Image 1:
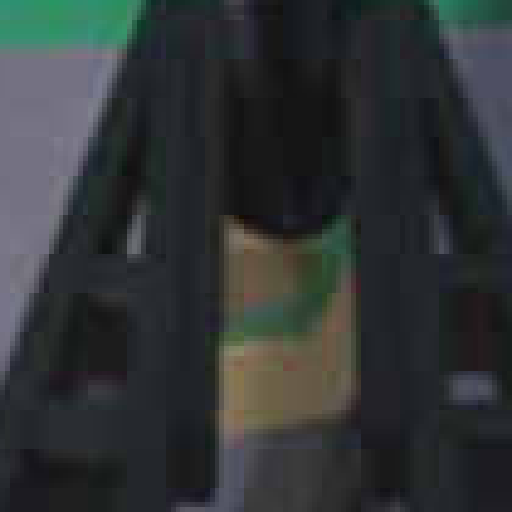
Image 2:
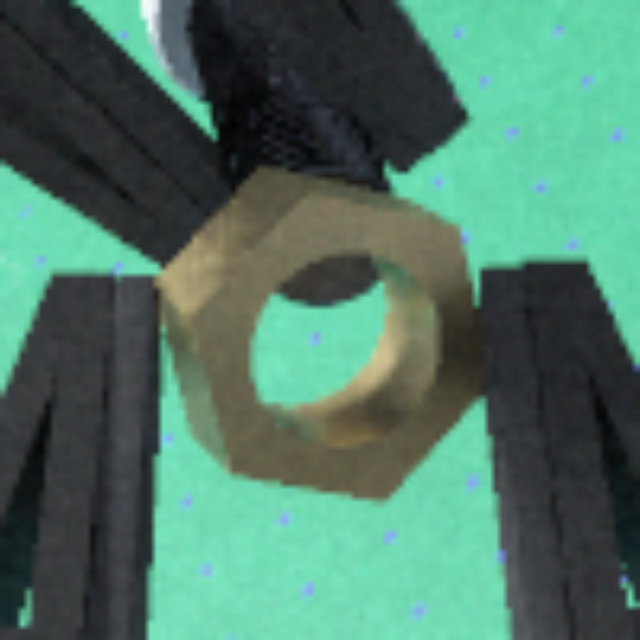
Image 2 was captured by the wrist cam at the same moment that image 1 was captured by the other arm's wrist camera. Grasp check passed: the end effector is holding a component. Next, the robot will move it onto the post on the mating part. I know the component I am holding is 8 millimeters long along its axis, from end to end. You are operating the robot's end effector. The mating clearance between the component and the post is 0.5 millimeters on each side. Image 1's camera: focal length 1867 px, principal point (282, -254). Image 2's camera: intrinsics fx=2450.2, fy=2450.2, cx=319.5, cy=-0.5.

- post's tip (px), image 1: (286, 198)
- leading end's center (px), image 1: (250, 269)
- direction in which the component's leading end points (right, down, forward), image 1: [-0.30, -0.84, -0.45]
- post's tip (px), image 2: (326, 239)
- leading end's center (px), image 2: (297, 313)
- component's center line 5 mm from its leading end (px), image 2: (326, 334)
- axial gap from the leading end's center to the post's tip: 6.7 mm
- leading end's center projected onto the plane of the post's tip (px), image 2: (282, 260)
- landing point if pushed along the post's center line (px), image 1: (248, 206)

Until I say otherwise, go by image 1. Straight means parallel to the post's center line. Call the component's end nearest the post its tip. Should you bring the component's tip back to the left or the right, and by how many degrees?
The right, 17°

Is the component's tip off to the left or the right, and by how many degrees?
The left, 17°

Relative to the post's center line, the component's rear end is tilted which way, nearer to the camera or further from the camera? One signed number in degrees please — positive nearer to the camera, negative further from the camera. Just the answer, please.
+4

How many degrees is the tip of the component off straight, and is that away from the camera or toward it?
4°, away from the camera
